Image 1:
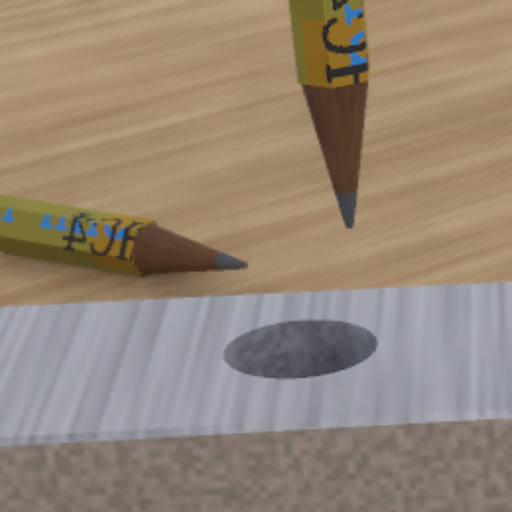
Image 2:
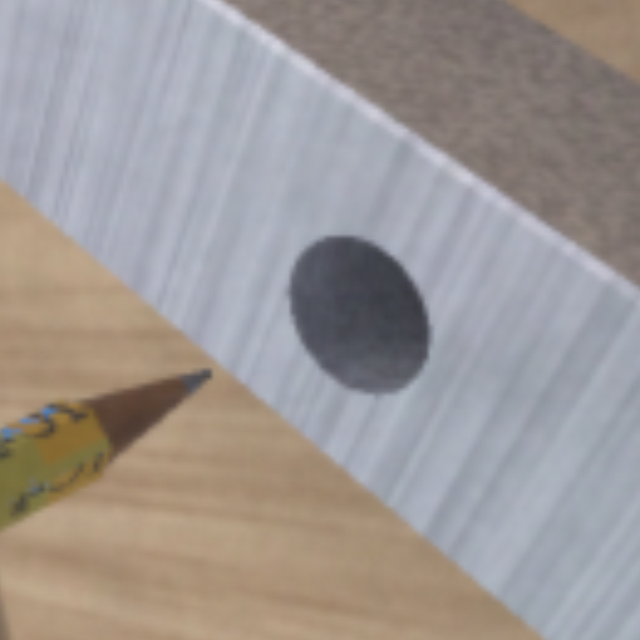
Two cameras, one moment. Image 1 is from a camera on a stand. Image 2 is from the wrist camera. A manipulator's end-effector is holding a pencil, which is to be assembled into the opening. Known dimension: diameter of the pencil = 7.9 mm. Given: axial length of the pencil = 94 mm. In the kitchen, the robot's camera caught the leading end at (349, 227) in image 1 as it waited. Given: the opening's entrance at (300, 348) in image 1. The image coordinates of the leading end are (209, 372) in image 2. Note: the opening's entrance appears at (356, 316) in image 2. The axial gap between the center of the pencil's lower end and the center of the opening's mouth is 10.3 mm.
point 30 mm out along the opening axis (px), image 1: (267, 57)
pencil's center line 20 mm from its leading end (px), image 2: (44, 457)
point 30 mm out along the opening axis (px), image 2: (105, 445)
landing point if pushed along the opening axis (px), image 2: (289, 332)
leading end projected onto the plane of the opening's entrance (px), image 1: (359, 321)

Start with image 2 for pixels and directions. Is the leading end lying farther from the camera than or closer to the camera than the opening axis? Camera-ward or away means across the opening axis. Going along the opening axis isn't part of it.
farther

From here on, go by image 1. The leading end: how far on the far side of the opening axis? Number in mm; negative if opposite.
+6.0

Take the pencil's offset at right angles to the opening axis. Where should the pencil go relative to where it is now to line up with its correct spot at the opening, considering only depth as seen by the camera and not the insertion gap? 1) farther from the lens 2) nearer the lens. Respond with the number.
2
